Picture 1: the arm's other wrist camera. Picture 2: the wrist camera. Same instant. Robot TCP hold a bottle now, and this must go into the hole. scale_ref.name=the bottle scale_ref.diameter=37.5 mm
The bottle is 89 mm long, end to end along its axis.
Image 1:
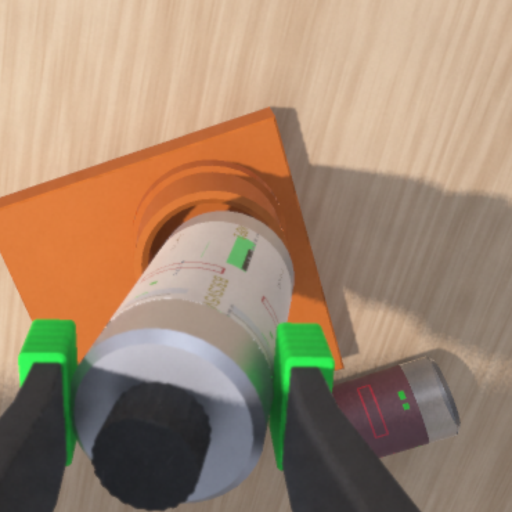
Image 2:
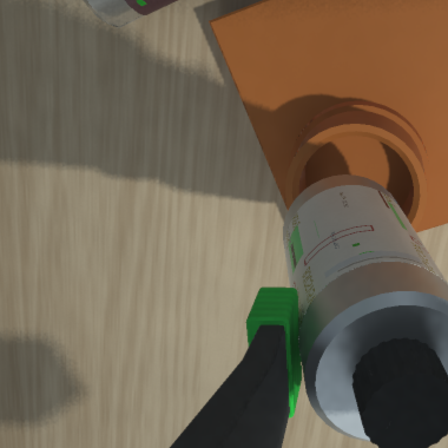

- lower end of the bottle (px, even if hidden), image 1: (226, 274)
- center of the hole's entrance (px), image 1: (211, 266)
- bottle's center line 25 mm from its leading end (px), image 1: (210, 310)
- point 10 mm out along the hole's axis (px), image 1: (212, 279)
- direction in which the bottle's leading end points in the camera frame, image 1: [0.25, -0.38, 0.89]
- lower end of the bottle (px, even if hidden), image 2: (343, 230)
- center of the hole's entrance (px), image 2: (355, 194)
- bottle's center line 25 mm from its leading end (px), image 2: (356, 265)
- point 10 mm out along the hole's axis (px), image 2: (354, 204)
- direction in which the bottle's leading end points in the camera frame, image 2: [-0.18, -0.43, 0.89]
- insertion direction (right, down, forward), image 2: [0.04, -0.41, 0.91]
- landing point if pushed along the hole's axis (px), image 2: (346, 210)
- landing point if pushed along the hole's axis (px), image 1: (222, 249)

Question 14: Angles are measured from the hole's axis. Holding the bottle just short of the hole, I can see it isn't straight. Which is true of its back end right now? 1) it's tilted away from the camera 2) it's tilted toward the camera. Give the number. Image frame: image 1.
2

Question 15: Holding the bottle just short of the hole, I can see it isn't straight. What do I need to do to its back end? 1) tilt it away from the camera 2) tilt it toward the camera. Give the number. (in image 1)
1

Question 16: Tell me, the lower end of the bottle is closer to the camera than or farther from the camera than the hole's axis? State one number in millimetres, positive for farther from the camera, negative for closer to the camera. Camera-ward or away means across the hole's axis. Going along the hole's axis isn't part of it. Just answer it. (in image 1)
-4.9

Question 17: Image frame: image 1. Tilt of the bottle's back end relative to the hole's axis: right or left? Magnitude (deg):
12° left

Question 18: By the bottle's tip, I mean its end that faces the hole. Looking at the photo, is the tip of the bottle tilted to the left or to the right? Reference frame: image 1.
To the right.

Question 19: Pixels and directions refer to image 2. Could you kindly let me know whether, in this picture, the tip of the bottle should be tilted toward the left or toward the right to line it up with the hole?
The tip should be tilted toward the right.

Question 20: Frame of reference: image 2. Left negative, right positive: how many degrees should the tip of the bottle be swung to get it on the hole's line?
12°
